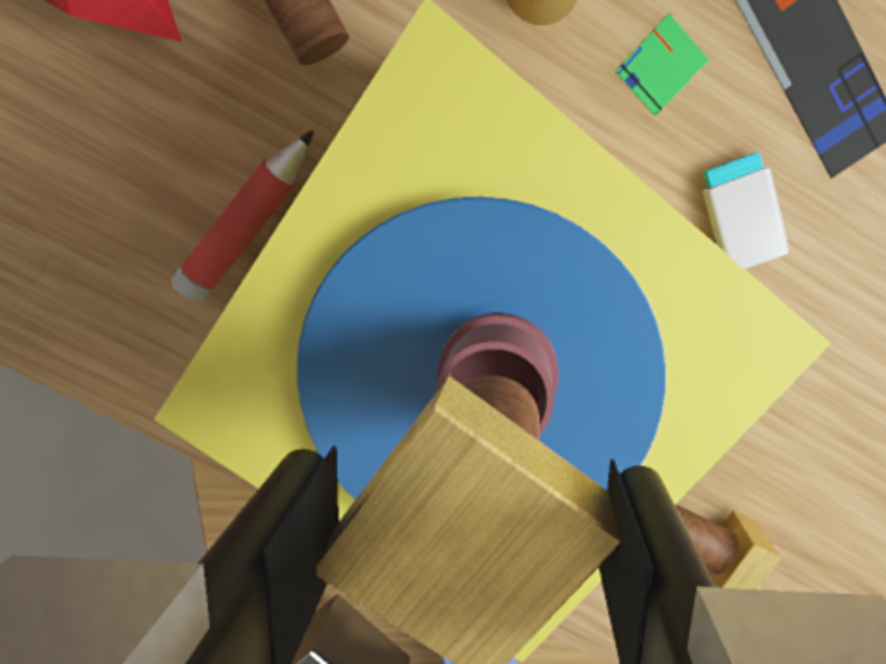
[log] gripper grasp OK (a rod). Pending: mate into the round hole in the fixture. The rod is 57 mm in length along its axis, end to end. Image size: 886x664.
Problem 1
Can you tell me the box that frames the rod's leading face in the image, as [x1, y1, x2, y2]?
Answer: [444, 375, 539, 465]
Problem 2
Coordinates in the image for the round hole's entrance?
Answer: (494, 399)
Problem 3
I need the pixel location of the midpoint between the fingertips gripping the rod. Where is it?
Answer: (471, 508)
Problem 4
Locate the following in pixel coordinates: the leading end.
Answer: (491, 421)
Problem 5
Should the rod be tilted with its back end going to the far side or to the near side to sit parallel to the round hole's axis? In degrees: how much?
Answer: 0°
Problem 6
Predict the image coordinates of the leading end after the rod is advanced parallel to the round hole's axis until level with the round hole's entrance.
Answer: (493, 407)
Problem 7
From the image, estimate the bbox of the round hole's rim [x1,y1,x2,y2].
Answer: [442, 348, 547, 448]
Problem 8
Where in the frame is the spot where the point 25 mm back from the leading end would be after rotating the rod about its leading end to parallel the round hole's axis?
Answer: (485, 466)
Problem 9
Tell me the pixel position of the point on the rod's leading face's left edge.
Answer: (444, 414)
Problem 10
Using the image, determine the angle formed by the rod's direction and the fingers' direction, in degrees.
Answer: 3
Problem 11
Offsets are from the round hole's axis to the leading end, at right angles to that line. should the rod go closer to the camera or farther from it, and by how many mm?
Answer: closer to the camera, 1.8 mm
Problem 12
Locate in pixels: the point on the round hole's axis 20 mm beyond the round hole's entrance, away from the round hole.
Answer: (490, 430)
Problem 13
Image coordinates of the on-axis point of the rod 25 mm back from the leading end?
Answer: (482, 466)
